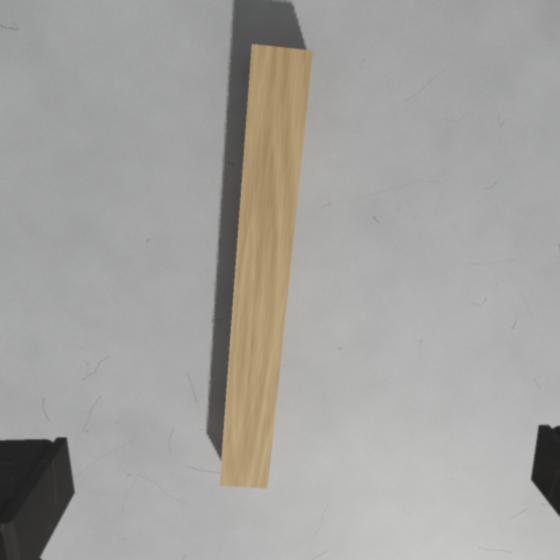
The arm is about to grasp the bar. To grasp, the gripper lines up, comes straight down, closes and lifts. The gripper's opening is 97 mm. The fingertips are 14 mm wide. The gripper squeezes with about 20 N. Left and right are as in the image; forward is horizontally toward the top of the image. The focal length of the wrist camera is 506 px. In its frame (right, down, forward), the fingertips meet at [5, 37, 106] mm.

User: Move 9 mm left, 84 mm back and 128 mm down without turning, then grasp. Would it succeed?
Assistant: Yes.

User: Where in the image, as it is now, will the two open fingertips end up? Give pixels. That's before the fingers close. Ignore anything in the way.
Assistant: [167, 451] and [362, 446]

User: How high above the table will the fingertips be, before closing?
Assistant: 8 mm
